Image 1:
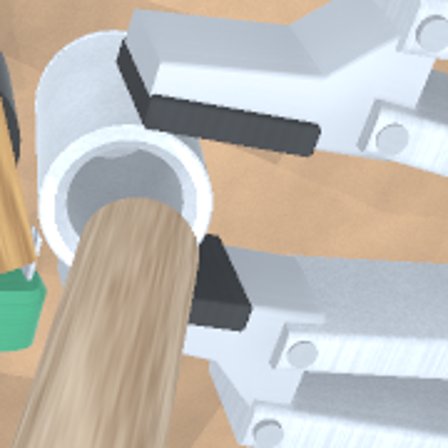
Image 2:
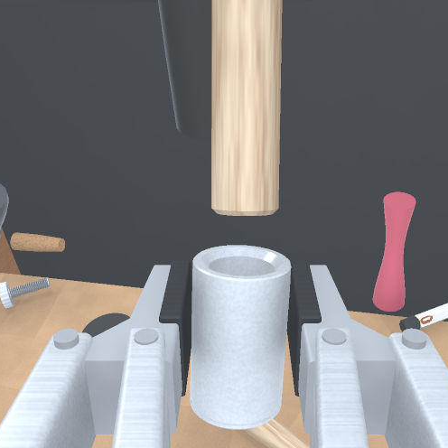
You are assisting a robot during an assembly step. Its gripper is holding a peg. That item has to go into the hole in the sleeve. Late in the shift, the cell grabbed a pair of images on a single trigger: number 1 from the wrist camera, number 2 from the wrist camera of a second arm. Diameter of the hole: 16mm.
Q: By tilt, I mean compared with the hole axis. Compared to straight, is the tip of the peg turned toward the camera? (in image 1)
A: No

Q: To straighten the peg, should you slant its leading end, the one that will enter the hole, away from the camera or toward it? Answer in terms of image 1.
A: toward

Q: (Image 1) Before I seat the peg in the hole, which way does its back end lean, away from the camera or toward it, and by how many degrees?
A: Toward the camera, by 2 degrees.

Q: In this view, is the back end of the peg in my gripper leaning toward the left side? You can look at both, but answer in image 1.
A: Yes

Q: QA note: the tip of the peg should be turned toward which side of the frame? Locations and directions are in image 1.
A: Left

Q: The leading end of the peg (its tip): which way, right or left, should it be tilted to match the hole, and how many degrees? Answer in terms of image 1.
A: Left, 10°

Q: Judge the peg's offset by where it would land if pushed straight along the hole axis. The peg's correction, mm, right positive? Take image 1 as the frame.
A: -1.0 mm
